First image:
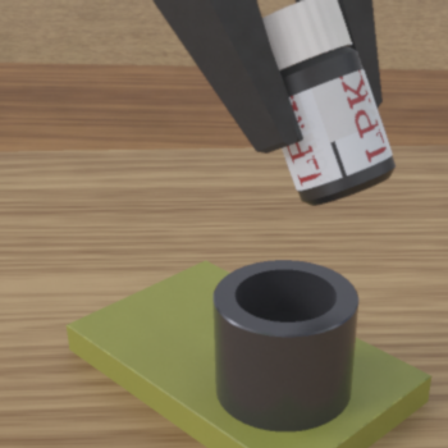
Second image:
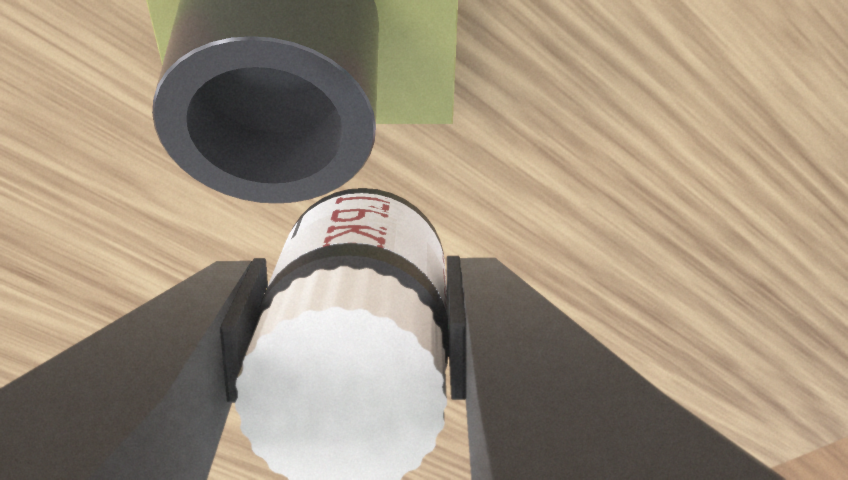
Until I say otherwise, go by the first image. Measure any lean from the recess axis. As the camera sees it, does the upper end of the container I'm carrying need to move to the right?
Yes
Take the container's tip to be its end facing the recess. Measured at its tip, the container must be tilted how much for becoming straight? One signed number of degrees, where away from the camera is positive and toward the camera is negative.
+19°
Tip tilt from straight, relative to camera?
19° toward the camera.
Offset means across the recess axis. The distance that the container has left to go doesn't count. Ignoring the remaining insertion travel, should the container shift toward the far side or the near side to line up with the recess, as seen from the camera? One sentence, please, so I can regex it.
It should shift toward the near side.
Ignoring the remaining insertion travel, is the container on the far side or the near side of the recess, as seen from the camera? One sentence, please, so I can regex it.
It is on the far side.
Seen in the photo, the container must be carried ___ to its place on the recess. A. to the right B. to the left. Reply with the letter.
B
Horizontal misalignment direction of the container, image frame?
right
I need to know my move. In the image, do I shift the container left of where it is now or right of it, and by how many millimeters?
Left of it, 15 mm
